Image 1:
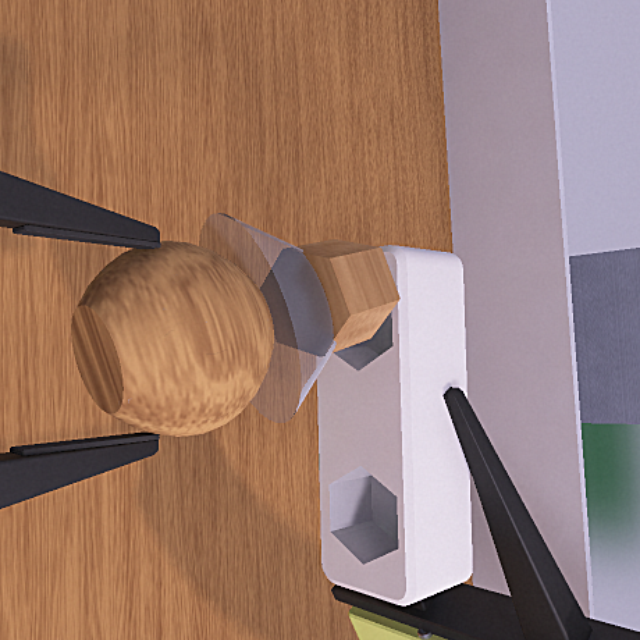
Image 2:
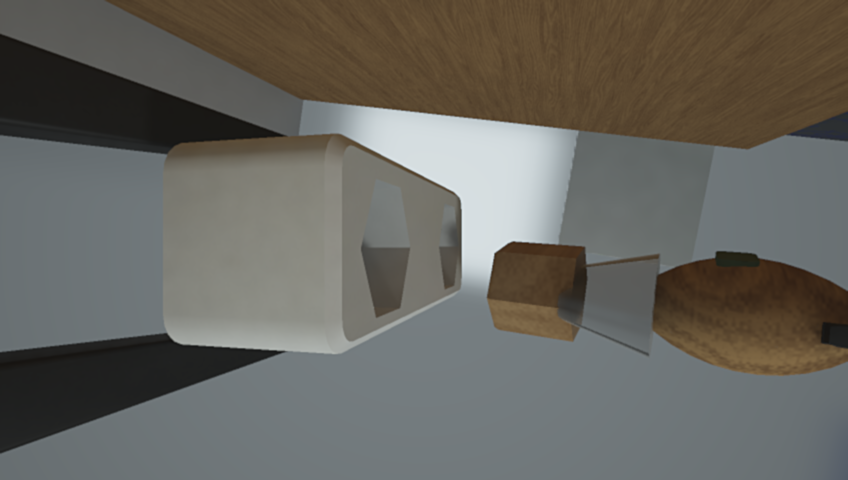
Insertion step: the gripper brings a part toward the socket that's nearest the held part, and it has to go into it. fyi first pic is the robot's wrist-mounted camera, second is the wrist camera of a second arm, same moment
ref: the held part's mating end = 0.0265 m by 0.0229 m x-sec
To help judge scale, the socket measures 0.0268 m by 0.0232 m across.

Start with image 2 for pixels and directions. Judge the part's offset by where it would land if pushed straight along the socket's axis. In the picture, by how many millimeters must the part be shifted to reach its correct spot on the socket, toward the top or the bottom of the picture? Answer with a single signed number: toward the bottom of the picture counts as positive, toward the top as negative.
-10.6 mm
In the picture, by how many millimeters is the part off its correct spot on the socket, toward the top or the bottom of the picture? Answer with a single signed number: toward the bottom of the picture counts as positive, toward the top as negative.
+10.6 mm
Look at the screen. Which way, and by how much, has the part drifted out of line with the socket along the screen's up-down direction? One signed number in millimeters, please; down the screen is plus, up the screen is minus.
+10.6 mm
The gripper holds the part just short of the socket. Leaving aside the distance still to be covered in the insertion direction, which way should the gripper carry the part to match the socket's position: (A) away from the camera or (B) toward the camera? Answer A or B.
B
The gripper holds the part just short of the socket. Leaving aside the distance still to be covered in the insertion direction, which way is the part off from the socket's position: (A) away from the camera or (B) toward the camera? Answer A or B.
A
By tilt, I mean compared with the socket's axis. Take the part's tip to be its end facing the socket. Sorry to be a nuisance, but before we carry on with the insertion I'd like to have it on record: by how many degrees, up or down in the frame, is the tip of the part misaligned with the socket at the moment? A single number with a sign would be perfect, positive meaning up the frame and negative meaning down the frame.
+4.9°
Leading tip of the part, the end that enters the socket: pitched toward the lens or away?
Away
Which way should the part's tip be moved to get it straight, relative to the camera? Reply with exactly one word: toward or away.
toward
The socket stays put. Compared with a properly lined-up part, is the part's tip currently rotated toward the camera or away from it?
The tip is rotated 11.6° away from the camera.
